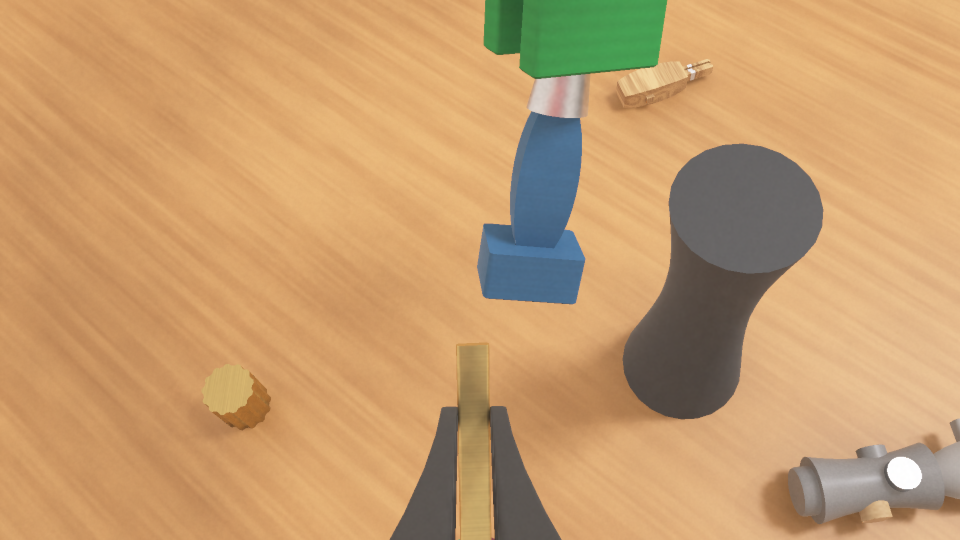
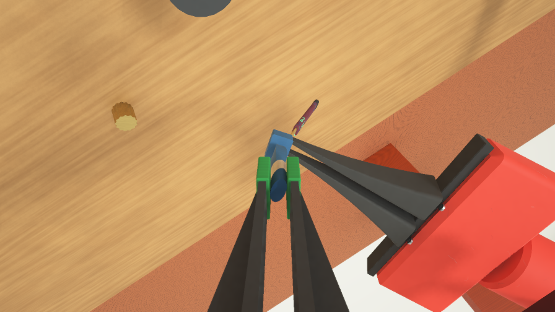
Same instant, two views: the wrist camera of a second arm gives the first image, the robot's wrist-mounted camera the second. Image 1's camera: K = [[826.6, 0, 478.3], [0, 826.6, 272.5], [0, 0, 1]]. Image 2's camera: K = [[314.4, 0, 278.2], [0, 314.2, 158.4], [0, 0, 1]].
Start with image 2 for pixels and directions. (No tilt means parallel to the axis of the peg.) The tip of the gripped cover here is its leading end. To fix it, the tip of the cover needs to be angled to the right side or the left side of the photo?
It needs to be angled to the right side.
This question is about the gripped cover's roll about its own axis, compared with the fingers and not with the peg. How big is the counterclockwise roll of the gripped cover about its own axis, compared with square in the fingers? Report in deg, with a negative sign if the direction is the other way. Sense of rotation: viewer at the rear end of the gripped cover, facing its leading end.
-18.9
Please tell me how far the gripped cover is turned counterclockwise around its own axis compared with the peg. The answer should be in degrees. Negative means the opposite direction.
1.4
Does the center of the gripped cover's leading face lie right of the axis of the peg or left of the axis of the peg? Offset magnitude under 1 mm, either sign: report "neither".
right
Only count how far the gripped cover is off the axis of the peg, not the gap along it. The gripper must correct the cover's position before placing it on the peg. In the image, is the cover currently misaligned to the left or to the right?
To the right
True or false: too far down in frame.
False
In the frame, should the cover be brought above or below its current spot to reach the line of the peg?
Below
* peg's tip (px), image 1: (472, 344)
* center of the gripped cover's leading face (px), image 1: (525, 285)
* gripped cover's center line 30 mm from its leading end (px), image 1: (552, 135)
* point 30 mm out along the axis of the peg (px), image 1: (470, 187)
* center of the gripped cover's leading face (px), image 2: (278, 144)
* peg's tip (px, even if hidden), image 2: (279, 151)
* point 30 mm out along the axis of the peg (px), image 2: (264, 171)
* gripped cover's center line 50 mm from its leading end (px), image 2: (278, 182)
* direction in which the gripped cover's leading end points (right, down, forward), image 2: [0.00, -0.41, 0.91]
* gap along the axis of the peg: 11.1 mm
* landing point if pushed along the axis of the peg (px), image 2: (283, 138)
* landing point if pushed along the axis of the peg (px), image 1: (525, 341)
